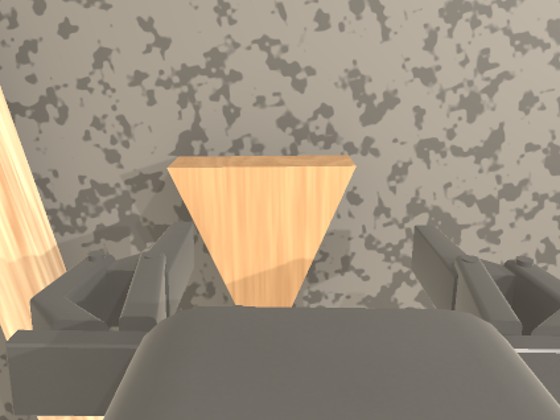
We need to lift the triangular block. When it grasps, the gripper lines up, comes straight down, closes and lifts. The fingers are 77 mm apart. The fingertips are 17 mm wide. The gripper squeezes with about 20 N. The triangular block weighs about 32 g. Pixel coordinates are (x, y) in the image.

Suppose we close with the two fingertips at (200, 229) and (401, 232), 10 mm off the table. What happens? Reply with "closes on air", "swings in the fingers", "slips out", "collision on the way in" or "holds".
collision on the way in
